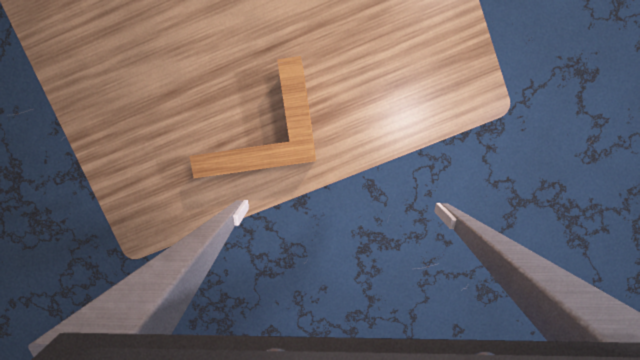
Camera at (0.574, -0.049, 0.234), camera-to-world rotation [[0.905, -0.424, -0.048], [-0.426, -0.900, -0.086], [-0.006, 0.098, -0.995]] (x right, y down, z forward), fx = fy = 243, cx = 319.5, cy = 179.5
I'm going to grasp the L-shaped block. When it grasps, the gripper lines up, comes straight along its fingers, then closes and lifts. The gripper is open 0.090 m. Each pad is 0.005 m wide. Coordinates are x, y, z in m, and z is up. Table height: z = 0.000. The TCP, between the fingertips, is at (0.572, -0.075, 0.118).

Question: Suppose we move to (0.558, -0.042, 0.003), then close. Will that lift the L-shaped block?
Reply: No

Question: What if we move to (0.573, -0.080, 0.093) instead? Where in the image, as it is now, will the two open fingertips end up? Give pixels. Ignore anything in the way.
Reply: (266, 202) and (419, 204)

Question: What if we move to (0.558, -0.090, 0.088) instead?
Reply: (254, 225) and (400, 227)

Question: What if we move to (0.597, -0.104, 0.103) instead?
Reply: (320, 226) and (484, 228)

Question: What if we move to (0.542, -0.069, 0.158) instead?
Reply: (121, 253) and (398, 257)

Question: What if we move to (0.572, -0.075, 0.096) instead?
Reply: (260, 196) and (416, 198)

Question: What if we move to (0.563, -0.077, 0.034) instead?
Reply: (270, 191) and (378, 193)

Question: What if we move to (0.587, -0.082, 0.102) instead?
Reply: (287, 198) and (451, 201)

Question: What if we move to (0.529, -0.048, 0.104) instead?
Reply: (162, 187) and (328, 190)
